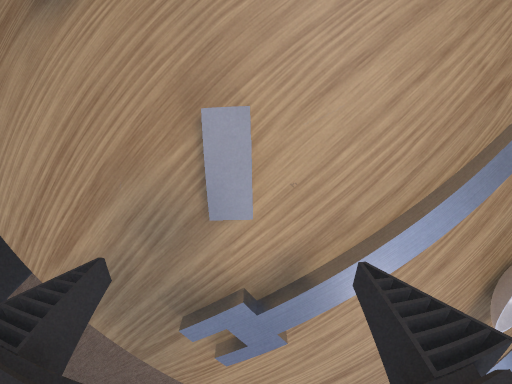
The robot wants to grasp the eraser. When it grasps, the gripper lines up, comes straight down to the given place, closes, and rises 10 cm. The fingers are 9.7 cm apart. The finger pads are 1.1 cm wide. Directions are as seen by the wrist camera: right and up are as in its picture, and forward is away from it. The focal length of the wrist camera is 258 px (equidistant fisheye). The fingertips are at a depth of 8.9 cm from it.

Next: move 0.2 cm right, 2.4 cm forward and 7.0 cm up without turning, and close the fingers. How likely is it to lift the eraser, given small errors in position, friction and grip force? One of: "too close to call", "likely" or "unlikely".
likely

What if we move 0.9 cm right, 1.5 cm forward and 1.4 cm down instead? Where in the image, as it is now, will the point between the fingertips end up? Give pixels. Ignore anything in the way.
[251, 297]

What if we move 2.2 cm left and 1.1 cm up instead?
[167, 246]

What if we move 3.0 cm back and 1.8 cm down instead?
[216, 370]

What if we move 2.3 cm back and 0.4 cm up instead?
[216, 290]

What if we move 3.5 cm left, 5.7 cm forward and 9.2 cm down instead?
[189, 369]

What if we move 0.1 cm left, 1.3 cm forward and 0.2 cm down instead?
[228, 273]
